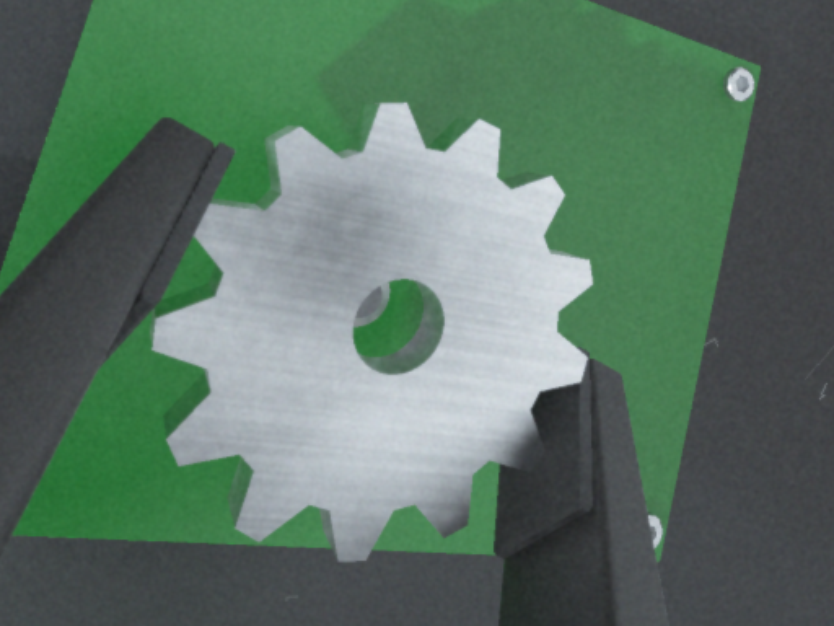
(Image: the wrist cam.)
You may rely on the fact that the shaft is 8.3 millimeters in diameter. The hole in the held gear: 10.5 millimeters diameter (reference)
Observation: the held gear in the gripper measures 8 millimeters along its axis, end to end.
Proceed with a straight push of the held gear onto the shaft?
Yes. It's lined up and straight, so slide it straight on.
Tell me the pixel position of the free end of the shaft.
(361, 296)
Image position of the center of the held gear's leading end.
(381, 312)
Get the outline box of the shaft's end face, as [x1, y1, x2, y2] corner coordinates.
[340, 275, 382, 317]
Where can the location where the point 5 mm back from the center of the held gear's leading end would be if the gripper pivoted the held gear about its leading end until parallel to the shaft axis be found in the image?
(393, 321)
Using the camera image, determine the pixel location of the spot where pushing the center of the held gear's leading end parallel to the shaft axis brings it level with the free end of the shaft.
(361, 296)
